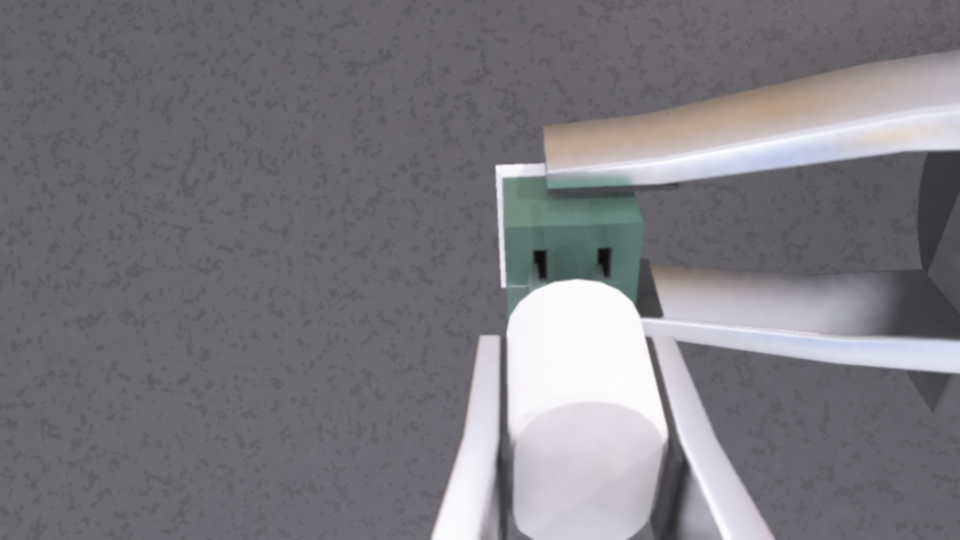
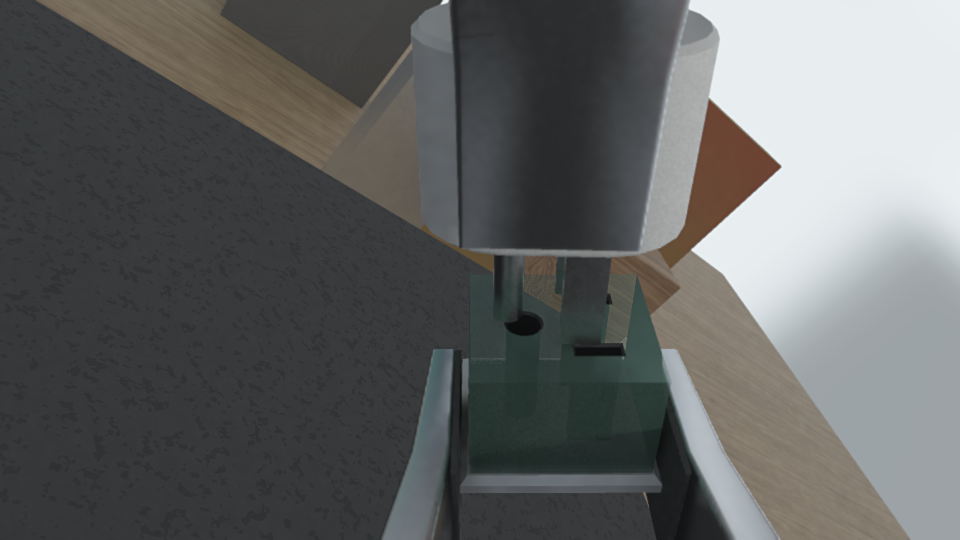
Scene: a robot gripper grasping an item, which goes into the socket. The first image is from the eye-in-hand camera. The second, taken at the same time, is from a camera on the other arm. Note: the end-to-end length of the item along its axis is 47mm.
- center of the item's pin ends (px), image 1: (563, 295)
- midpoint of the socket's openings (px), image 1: (571, 285)
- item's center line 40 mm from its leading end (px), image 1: (580, 448)
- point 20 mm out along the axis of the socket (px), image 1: (580, 351)
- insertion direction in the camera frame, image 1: [0.02, -0.59, 0.81]
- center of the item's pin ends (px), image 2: (544, 316)
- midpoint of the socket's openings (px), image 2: (560, 323)
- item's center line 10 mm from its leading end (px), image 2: (547, 264)
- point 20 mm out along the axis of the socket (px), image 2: (570, 214)
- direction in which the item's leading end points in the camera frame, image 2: [0.00, 0.82, 0.57]
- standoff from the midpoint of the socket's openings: 0.2 mm
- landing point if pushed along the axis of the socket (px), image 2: (544, 316)
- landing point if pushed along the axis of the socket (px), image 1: (563, 295)
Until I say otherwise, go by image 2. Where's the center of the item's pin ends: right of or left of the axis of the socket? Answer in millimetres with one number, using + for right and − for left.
-2.7
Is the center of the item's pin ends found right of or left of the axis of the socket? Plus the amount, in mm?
left, 2.7 mm
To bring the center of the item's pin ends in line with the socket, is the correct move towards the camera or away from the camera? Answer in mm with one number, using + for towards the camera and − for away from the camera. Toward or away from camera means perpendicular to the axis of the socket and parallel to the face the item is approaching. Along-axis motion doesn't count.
1.3
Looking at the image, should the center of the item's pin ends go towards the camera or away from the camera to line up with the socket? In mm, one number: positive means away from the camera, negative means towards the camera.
-1.3
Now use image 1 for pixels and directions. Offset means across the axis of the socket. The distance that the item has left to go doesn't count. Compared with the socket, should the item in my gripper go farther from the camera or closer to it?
It should go closer to the camera.
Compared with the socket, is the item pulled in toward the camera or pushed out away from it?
Pushed out
